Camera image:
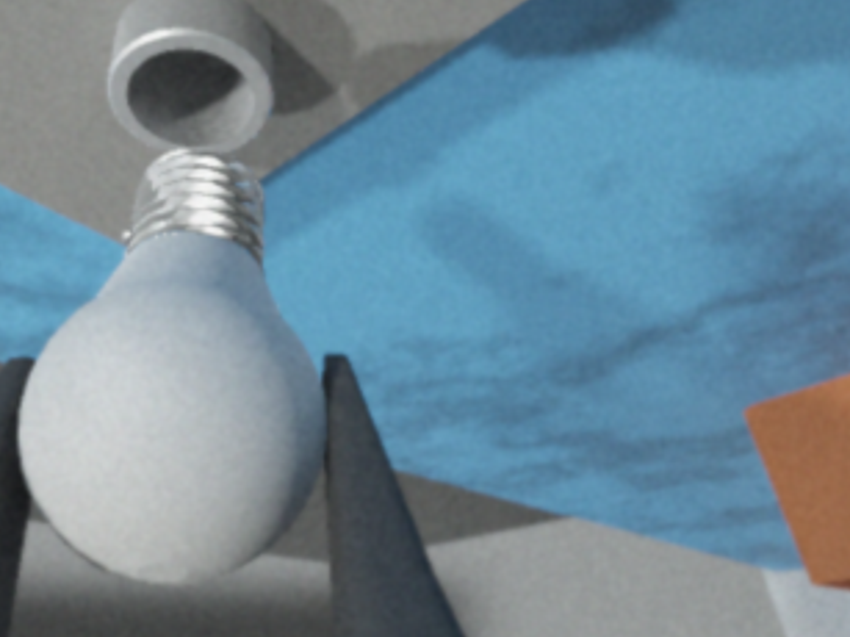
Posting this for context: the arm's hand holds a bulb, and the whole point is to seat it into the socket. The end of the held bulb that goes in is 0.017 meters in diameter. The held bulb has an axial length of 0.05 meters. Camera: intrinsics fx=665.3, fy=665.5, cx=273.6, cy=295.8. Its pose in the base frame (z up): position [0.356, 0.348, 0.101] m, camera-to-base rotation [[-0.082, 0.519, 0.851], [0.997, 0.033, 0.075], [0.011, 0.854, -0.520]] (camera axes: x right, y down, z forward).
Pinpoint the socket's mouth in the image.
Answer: (190, 101)
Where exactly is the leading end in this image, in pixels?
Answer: (202, 196)
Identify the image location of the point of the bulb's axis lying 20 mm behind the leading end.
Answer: (190, 306)
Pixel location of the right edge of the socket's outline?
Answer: (253, 108)
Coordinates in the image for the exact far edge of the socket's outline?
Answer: (188, 146)
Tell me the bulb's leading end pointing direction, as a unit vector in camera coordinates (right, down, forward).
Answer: [-0.01, -0.73, 0.69]
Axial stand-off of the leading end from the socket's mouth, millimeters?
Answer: 13 mm
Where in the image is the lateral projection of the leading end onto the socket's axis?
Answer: (185, 174)
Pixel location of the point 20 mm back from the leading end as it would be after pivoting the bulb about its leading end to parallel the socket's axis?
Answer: (194, 328)
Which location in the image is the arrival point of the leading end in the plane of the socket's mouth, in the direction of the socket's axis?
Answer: (206, 125)
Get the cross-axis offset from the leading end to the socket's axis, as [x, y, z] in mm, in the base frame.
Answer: [-4.3, -2.1, 0.0]
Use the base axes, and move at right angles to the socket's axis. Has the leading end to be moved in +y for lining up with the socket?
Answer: No
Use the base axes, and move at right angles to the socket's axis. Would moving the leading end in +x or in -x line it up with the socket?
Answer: -x
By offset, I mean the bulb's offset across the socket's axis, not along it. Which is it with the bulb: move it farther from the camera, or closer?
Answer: Move it closer to the camera, 4 mm.
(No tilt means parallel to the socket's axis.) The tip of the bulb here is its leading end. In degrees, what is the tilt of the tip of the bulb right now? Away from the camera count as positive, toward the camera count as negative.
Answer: +12°
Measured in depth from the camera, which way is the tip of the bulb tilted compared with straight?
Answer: Away from the camera
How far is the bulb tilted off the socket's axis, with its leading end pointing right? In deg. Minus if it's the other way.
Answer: 2
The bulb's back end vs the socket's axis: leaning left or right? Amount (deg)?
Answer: Left, 2°
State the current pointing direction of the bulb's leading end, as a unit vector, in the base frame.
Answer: [0.21, 0.02, -0.98]
